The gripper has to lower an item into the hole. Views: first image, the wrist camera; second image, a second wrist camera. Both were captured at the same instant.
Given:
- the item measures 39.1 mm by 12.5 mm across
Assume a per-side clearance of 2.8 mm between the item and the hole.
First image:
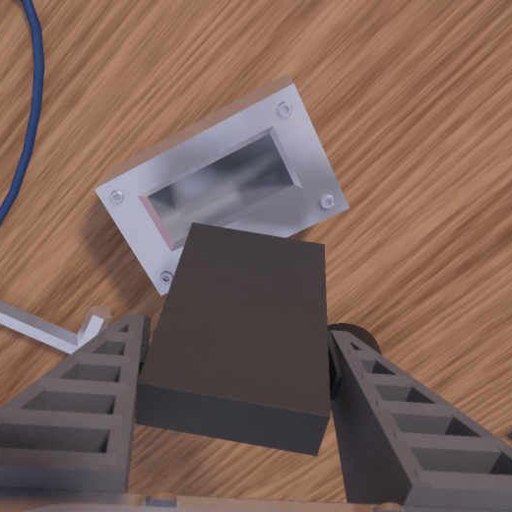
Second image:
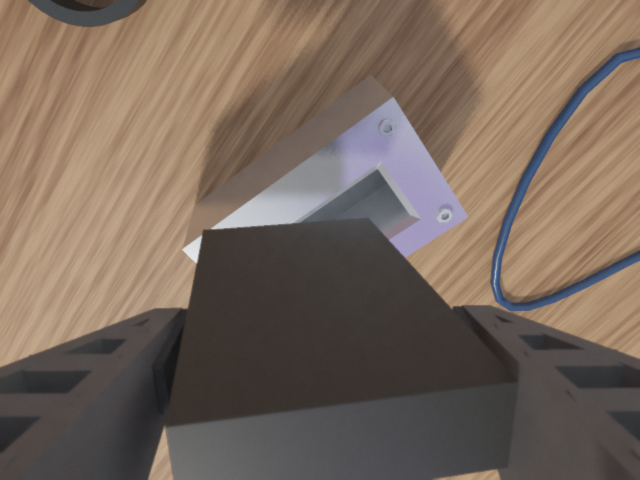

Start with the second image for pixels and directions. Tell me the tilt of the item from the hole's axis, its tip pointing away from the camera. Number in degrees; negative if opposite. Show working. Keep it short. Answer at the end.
Tip at (288, 248)
50 mm back along its center line: (325, 364)
If it were straight, that would be at (305, 412)
The difference has a component of 39.5 px towards the camera
At about 4.87 px/mm, that's 39.5 / 4.87 = 8.1 mm
Its back end leans asin(8.1 / 50) = 9° that way, so its tip points away from the camera
=> 9
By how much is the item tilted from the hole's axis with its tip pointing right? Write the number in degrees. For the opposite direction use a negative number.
-5
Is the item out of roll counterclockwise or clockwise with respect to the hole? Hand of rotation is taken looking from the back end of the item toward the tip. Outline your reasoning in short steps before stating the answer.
Across its tip, its midline runs from (205, 255) to (368, 241)
Matched to the hole, that would run from (225, 297) to (353, 198)
So it's rolled about 35° clockwise
=> Clockwise
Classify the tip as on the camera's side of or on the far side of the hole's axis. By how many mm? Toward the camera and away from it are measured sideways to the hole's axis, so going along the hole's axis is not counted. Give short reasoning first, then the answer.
The second image: tip at (288, 248), hole at (331, 239)
The first image: tip at (255, 251), hole at (219, 192)
Let g be the gap along the axis, d the offset away from the second image's camera, and s the offset to the right in the second image
s ≈ -11.3 mm
In the second image it looks -0.4 mm out along the axis: 0.5 g + 0.86 d + 0.07 s = -0.4
In the first image it looks 15.4 mm out along the axis: 0.28 g - 0.94 d + 0.16 s = 15.4
Solving: g = 21.3 mm, d = -12.0 mm
=> Camera's side, 12.0 mm
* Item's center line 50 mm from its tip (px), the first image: (237, 364)
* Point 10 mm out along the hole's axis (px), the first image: (218, 201)
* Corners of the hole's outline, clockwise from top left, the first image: (146, 198), (270, 134), (294, 185), (173, 244)
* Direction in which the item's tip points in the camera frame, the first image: [0.12, -0.57, 0.81]
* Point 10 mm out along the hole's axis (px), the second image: (335, 256)
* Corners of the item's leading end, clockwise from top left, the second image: (202, 229), (368, 217), (368, 265), (208, 279)
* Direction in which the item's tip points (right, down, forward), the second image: [-0.16, -0.32, 0.93]
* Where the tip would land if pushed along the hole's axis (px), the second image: (285, 209)
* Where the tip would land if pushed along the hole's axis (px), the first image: (254, 227)
